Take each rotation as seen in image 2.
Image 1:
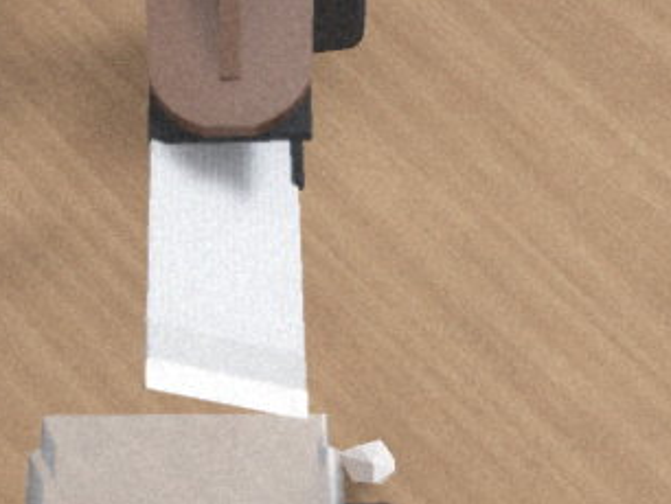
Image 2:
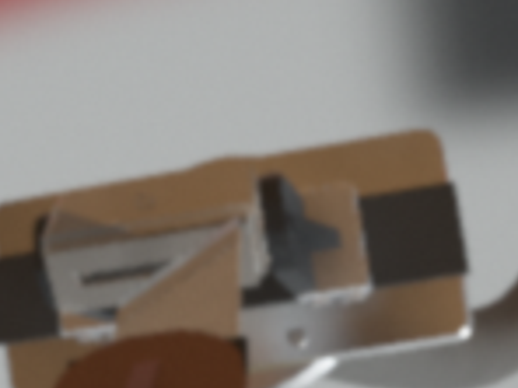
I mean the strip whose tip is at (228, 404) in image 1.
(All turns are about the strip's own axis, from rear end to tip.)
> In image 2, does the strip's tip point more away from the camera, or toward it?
away
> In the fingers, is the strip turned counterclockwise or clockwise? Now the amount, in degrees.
28° counterclockwise
